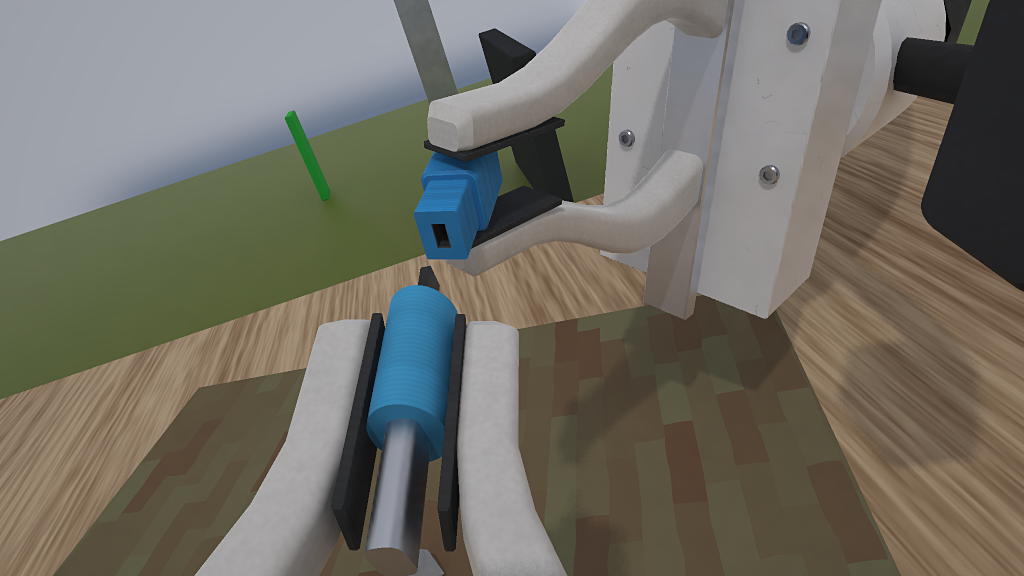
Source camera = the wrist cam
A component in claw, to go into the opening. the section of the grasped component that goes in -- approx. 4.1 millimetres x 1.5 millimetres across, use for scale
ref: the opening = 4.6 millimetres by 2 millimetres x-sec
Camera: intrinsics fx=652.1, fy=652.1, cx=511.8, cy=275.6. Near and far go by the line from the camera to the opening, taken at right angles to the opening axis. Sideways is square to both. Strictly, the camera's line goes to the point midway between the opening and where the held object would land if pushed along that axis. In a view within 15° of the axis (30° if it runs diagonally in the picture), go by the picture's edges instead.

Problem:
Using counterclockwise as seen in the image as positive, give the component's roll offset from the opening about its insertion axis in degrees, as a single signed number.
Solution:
5.9

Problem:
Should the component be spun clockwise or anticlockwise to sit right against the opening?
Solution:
clockwise

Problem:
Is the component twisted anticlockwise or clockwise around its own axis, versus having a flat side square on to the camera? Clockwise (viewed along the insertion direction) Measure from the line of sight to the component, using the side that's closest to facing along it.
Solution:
Anticlockwise

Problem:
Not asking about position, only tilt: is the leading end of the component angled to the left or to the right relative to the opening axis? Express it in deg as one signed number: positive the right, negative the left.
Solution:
-9.4

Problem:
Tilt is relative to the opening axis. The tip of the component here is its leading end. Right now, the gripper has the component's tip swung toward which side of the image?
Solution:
Left

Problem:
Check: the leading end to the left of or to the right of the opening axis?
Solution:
Right

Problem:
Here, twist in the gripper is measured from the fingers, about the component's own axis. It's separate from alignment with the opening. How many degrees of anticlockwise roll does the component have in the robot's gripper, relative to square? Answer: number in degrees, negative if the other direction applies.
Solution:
15.3

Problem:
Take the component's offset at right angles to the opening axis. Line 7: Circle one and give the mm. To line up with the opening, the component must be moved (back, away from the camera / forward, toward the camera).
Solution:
Back, away from the camera, 3.0 mm

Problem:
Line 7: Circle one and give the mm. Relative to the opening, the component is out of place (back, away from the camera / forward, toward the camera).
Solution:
Forward, toward the camera, 3.0 mm

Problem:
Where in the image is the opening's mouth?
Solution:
(441, 236)

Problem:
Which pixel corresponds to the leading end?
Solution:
(430, 276)

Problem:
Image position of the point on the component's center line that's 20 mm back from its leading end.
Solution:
(415, 385)

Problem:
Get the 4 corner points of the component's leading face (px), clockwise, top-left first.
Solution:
(420, 266), (430, 264), (440, 285), (430, 286)

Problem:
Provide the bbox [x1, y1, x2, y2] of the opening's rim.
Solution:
[432, 224, 450, 247]

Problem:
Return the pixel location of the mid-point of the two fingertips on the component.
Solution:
(422, 338)

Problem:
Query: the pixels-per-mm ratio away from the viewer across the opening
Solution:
4.6

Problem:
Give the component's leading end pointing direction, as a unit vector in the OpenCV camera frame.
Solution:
[0.00, -0.67, 0.74]

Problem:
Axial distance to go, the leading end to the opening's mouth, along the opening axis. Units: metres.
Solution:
0.0126 m

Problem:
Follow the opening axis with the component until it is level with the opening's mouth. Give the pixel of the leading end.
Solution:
(450, 224)
